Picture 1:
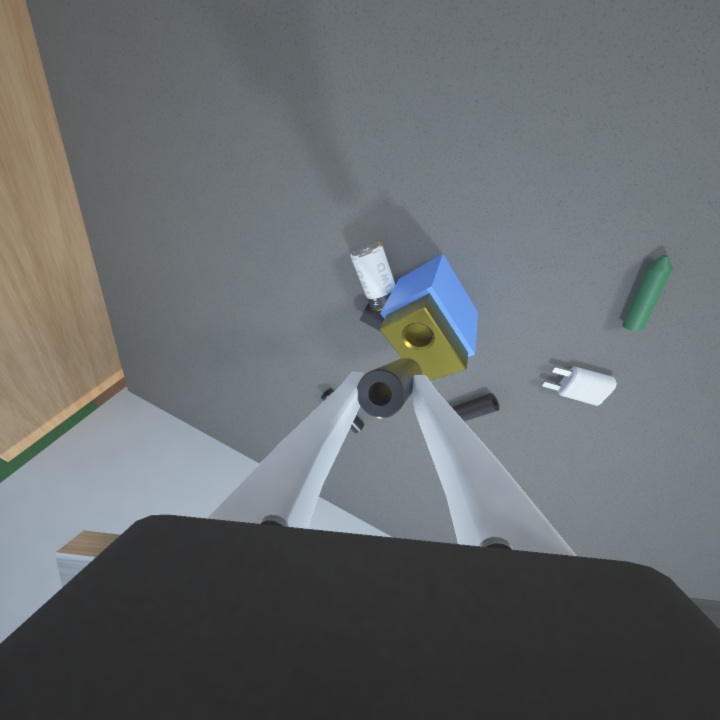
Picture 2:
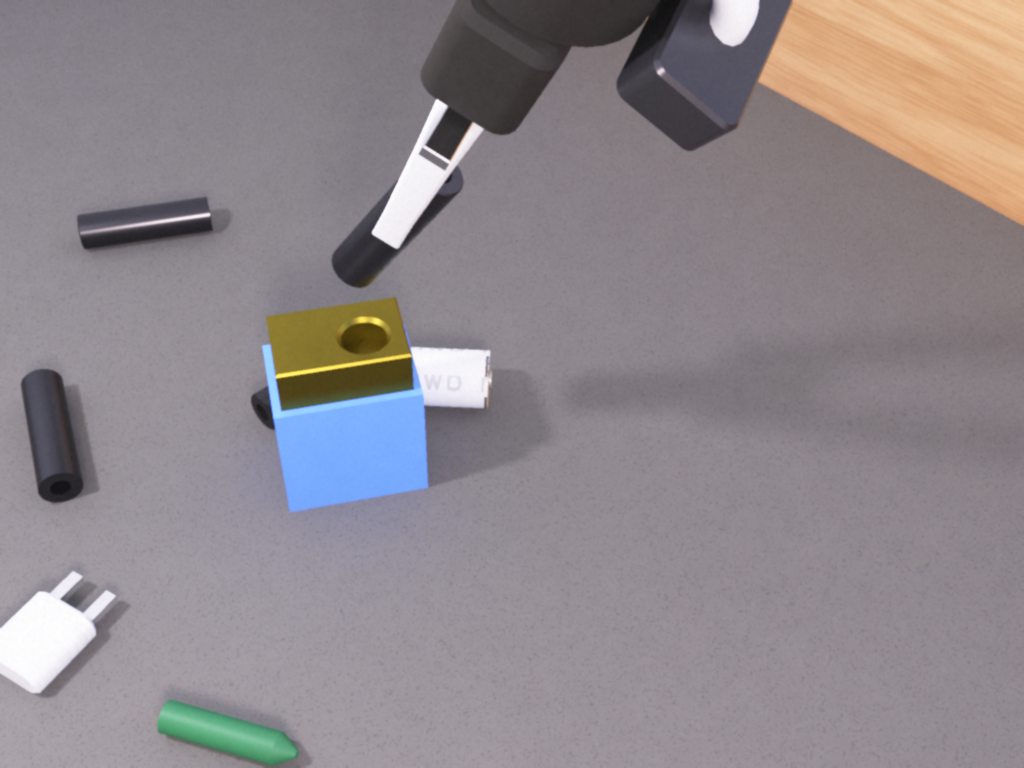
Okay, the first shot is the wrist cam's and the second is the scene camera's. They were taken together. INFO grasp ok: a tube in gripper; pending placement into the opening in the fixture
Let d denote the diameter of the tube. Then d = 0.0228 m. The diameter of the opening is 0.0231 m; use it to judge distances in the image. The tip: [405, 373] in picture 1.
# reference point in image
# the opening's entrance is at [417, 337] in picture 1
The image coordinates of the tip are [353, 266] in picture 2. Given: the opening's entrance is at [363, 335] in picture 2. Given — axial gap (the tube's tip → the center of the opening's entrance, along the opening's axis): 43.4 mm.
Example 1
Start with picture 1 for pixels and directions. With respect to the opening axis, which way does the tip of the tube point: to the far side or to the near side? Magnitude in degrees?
34° to the far side
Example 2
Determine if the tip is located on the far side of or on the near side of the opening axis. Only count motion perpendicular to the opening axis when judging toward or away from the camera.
Far side
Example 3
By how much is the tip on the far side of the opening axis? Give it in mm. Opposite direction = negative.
2.3
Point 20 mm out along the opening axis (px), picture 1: [413, 351]
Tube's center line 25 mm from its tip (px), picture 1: [400, 378]
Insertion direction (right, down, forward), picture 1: [0.32, -0.60, 0.73]
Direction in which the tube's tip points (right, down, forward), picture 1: [0.29, -0.05, 0.96]
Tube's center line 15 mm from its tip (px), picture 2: [368, 250]
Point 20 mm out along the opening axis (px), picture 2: [361, 305]
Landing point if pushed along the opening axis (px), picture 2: [360, 333]
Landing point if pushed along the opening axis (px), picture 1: [417, 339]
